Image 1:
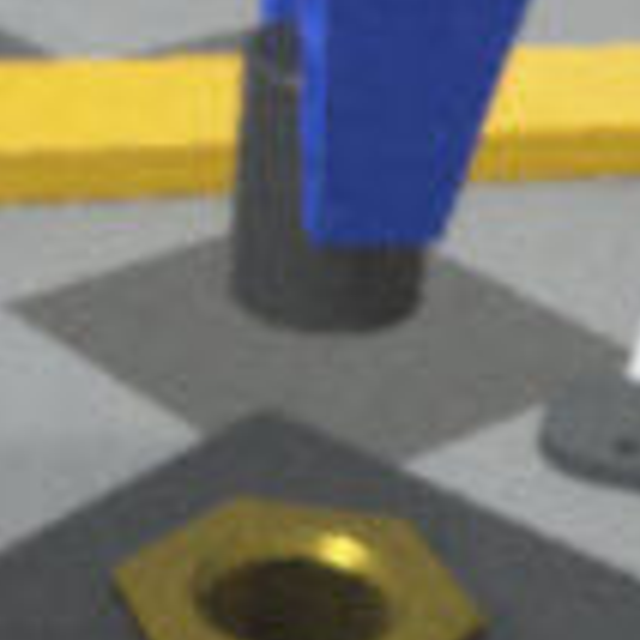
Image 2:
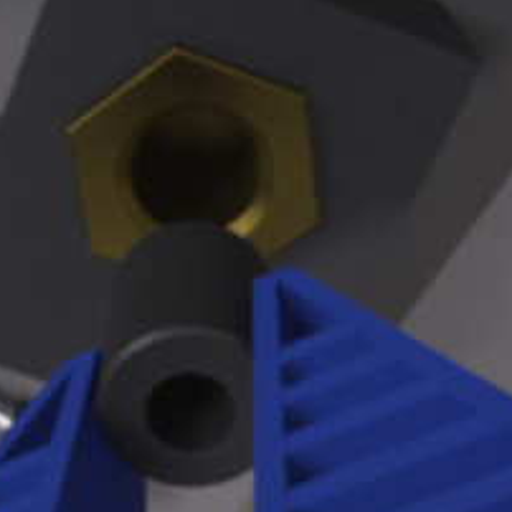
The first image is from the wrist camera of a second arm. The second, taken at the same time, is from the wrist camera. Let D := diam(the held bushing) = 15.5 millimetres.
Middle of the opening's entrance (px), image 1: (299, 591)
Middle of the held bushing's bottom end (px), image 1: (324, 290)
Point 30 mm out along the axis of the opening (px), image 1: (325, 274)
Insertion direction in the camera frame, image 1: [-0.08, 0.89, 0.46]
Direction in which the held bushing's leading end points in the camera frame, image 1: [-0.09, 0.88, 0.46]
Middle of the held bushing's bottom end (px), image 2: (193, 293)
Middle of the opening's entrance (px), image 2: (195, 178)
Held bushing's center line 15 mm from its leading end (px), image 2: (191, 377)
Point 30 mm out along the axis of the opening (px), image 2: (193, 300)
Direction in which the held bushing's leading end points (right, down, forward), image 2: [0.01, -0.35, 0.94]
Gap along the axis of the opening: 28.7 mm
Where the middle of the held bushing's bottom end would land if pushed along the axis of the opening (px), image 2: (195, 178)
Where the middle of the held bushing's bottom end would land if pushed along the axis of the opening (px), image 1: (299, 591)

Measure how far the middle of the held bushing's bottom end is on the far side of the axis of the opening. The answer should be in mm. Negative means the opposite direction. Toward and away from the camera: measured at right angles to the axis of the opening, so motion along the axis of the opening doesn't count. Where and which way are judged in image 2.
0.0

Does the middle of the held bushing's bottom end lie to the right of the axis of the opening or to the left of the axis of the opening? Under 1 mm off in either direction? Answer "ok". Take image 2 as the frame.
ok
